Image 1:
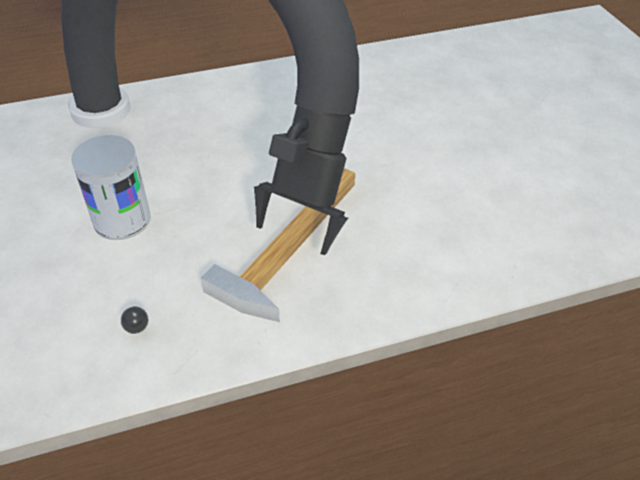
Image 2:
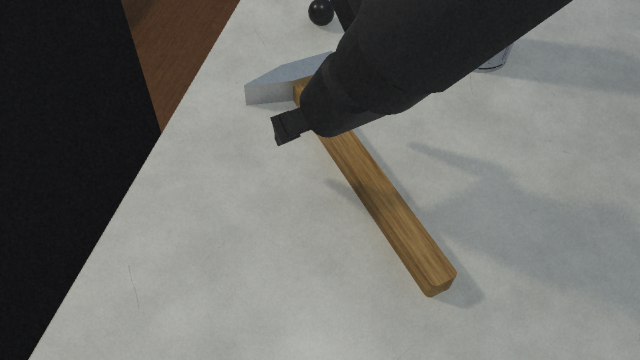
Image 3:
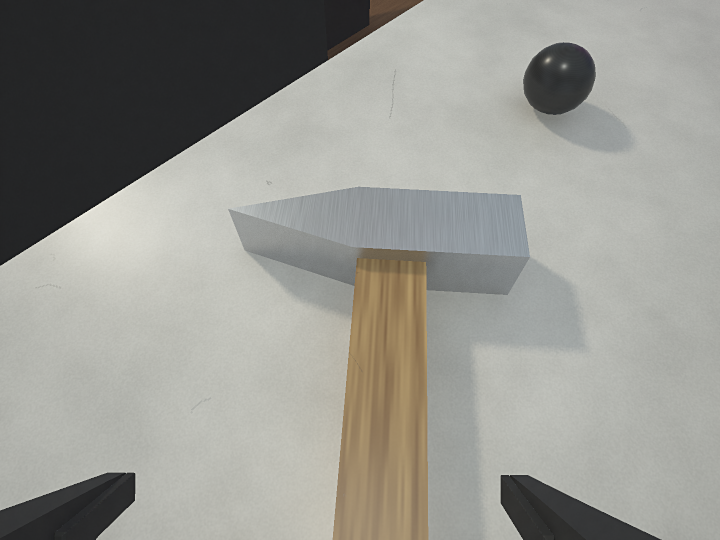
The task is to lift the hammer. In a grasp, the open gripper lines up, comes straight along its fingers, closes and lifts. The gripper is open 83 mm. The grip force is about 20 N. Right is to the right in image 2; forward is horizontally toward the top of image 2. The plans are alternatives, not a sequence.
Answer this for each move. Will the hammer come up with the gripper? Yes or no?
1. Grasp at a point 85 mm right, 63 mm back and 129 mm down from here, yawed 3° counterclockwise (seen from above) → No
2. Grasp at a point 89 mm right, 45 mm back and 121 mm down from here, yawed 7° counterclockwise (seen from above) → No
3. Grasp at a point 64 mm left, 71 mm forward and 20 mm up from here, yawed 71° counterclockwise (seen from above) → No
